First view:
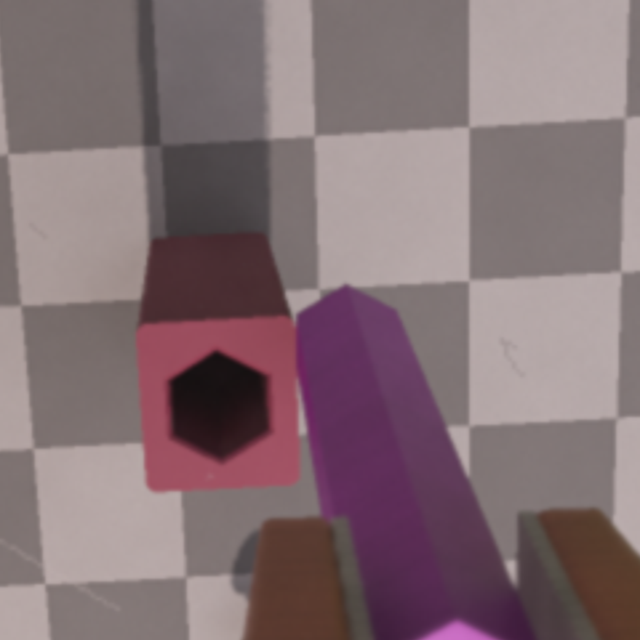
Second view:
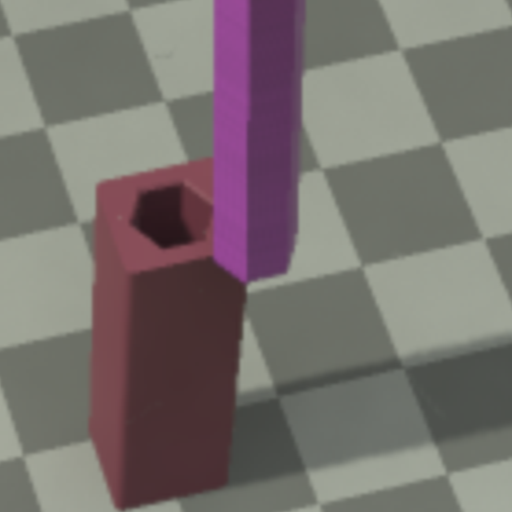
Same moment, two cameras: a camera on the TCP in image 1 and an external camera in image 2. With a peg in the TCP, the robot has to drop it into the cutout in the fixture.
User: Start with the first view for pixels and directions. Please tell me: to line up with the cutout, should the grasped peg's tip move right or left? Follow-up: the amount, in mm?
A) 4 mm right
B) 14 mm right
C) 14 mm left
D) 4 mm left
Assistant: C

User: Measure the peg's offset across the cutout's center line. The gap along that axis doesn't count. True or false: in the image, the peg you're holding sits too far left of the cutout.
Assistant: False

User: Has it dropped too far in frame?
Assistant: No

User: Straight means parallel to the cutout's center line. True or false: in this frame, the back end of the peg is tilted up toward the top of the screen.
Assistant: False

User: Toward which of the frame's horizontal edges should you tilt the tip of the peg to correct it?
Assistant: Toward the bottom edge

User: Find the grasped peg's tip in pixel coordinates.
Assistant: (346, 340)

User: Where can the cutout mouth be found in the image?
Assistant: (219, 405)

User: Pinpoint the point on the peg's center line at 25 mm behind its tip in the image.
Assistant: (364, 402)

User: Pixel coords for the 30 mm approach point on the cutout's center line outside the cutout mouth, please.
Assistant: (224, 475)

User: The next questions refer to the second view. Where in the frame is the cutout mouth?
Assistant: (173, 214)

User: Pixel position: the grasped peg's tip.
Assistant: (255, 250)

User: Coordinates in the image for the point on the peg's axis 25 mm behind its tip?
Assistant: (257, 147)

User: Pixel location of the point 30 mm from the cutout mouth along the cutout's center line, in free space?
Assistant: (181, 91)

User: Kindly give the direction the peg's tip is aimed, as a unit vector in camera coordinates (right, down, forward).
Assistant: [0.07, 0.50, 0.87]

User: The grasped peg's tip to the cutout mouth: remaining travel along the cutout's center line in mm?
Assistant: 7 mm

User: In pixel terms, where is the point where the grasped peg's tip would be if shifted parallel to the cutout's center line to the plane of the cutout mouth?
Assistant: (253, 275)

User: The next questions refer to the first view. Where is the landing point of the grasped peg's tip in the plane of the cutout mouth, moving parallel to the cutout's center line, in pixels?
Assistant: (341, 329)
